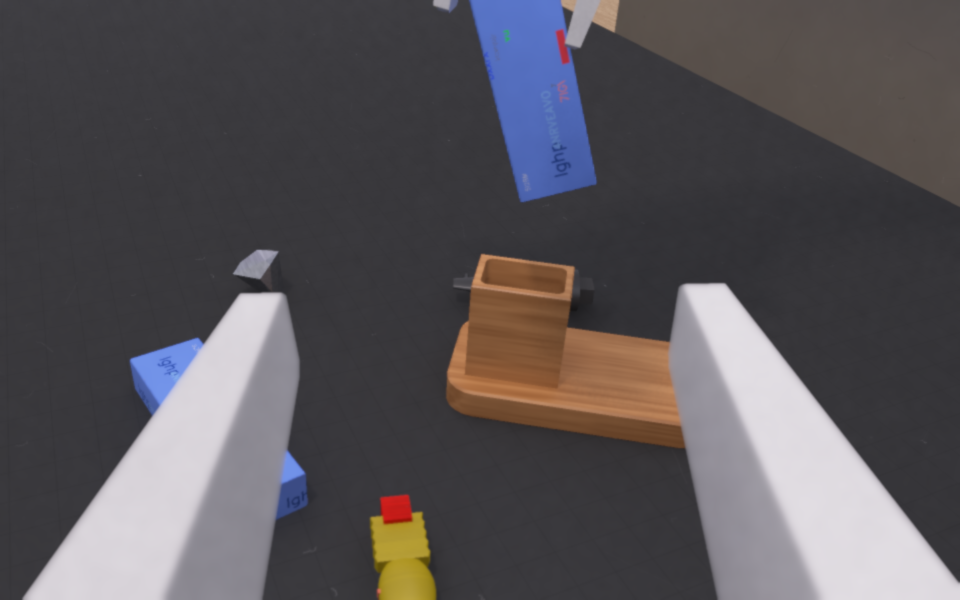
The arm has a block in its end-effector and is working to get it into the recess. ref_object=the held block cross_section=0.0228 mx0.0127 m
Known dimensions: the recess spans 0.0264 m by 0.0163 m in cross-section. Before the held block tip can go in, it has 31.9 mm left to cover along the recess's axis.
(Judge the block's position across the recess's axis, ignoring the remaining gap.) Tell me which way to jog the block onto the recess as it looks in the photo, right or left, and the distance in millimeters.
Left, 6.3 millimeters
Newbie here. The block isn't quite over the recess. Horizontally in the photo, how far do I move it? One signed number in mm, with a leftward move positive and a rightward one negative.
+6.3 mm
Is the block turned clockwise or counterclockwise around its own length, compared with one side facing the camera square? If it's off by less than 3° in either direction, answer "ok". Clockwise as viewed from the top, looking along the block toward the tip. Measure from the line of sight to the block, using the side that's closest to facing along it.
ok
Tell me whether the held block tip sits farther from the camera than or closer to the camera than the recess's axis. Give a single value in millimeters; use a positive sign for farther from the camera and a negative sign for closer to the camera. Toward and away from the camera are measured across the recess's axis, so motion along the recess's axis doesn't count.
0.9
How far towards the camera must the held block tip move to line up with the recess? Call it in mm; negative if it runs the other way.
0.9
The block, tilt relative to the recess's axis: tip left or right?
Right
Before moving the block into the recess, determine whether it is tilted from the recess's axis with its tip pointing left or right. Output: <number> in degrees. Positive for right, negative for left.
18
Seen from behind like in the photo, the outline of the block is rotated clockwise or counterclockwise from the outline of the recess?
counterclockwise
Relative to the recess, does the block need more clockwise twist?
Yes.
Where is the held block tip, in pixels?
(556, 184)
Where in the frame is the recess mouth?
(524, 275)
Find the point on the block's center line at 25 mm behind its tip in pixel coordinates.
(538, 105)
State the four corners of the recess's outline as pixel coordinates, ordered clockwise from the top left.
(486, 257), (567, 268), (564, 295), (479, 283)
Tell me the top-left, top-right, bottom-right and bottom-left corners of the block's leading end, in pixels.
(517, 185), (590, 167), (597, 184), (520, 203)
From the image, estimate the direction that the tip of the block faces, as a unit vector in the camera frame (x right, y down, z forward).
[0.25, 0.82, 0.52]
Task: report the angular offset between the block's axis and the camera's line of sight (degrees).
65
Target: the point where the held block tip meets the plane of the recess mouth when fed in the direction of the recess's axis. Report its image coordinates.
(544, 276)
